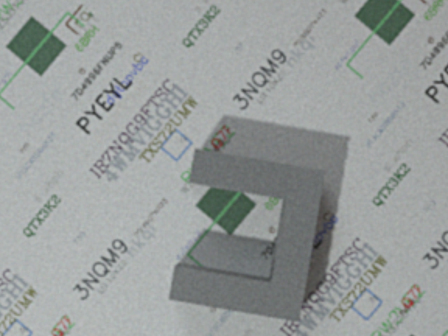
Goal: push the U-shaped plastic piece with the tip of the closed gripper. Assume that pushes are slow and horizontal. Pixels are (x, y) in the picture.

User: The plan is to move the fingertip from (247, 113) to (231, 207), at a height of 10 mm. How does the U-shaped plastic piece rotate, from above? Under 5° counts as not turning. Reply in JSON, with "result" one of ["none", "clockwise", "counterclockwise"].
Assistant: {"result": "counterclockwise"}
